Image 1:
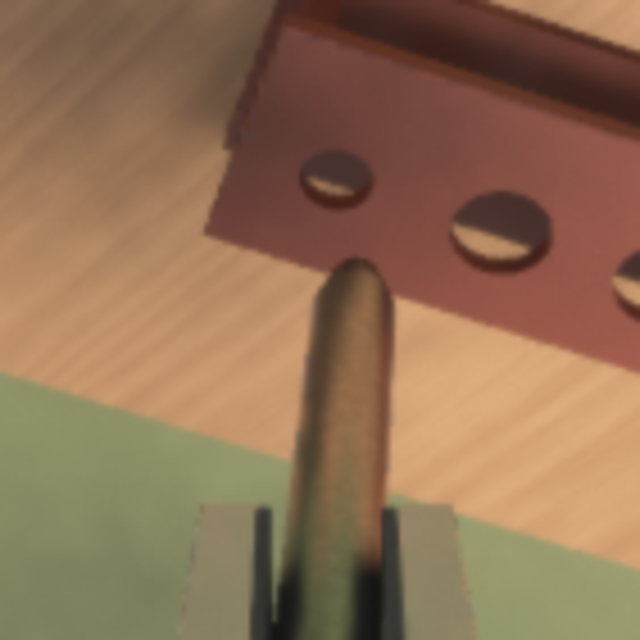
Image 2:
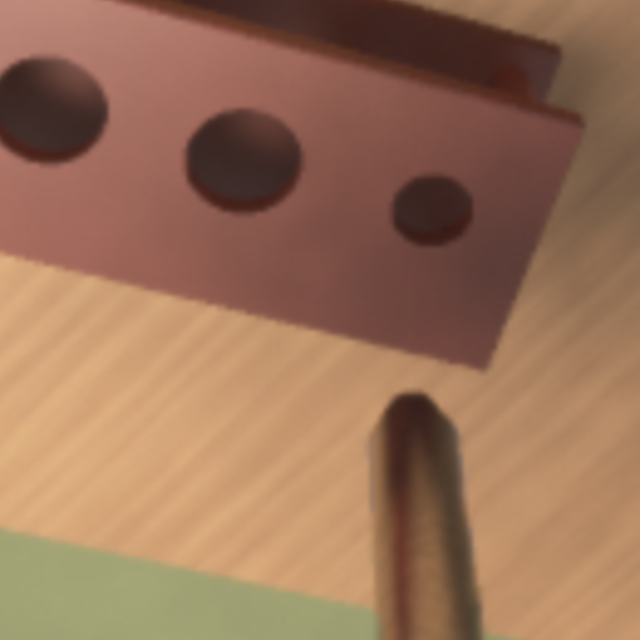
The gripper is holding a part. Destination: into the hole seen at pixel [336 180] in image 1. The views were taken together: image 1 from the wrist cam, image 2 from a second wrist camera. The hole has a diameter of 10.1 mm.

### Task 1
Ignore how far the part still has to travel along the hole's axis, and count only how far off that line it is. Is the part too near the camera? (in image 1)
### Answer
Yes
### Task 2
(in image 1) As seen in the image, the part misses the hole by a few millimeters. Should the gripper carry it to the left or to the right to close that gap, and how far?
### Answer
To the left, 3.6 mm
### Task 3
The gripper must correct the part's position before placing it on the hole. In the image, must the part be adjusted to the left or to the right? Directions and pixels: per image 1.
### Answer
To the left
